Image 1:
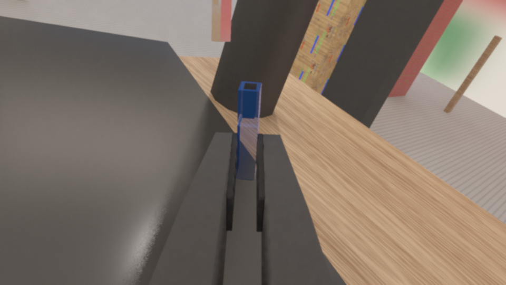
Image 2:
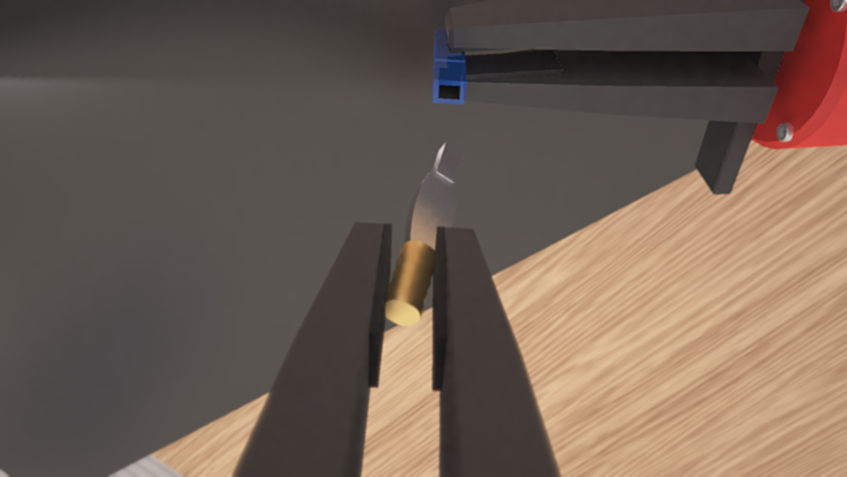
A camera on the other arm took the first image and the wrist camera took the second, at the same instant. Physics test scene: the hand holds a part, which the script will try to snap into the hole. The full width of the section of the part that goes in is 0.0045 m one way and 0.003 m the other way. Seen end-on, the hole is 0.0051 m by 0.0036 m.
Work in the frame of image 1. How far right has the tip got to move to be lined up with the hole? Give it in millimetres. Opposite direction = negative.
8.5

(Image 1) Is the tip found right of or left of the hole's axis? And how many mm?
left, 8.5 mm

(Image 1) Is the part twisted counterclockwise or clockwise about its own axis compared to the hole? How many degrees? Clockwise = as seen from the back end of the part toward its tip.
clockwise, 28°

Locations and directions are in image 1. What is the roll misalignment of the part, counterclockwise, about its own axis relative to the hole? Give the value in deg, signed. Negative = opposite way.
-28

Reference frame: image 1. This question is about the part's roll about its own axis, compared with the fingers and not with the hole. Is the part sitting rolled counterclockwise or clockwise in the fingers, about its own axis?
clockwise

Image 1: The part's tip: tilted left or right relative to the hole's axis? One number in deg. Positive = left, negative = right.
1

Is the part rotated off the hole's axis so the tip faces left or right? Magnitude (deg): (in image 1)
left, 1°

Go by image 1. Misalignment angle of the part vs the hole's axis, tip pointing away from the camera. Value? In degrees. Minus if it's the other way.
-10

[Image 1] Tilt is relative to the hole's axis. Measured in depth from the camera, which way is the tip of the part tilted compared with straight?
Toward the camera
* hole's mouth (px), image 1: (250, 86)
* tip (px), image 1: (221, 41)
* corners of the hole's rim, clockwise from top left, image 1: (245, 82), (257, 83), (255, 89), (243, 88)
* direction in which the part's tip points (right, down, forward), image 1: [-0.05, 0.94, 0.32]
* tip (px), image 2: (450, 151)
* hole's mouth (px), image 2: (449, 92)
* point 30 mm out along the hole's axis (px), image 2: (450, 164)
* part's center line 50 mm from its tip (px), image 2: (402, 309)
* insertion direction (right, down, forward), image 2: [0.03, -0.66, 0.75]
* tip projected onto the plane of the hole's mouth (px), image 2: (450, 123)
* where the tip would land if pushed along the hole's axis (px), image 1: (220, 85)

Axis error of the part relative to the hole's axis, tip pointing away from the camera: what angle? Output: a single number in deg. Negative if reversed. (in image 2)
0
